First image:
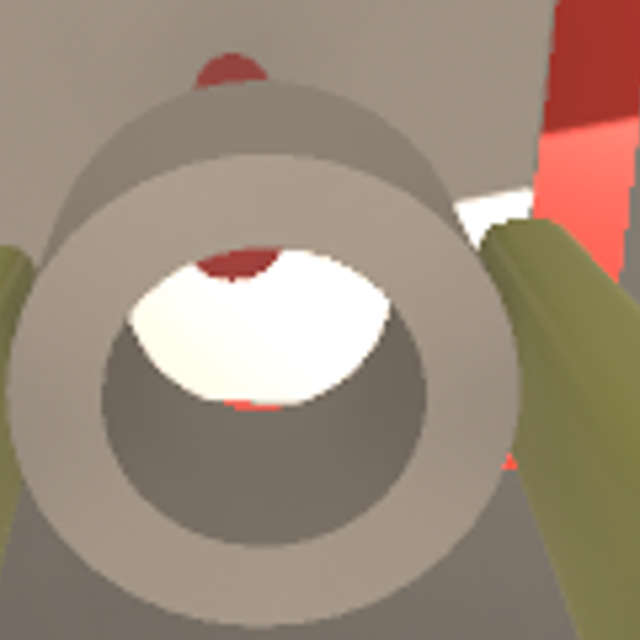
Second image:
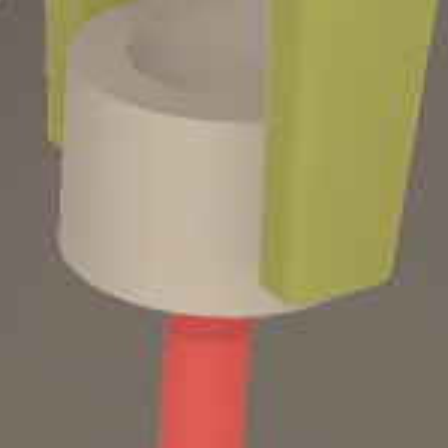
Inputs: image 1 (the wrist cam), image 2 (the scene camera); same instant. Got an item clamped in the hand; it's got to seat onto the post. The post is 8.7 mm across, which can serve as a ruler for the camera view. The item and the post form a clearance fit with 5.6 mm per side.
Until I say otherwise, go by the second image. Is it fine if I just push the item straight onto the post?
Yes. It's lined up and straight, so push it straight on.
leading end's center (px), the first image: [258, 286]
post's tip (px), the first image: [233, 238]
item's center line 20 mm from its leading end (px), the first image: [263, 396]
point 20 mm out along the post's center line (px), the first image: [233, 331]
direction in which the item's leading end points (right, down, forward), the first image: [-0.02, -0.29, 0.96]
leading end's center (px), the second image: [214, 247]
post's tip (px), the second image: [209, 308]
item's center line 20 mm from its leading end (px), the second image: [228, 63]
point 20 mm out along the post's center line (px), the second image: [222, 128]
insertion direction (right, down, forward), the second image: [0.00, 0.83, 0.55]
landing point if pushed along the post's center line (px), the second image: [209, 318]
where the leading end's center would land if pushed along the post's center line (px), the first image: [256, 252]
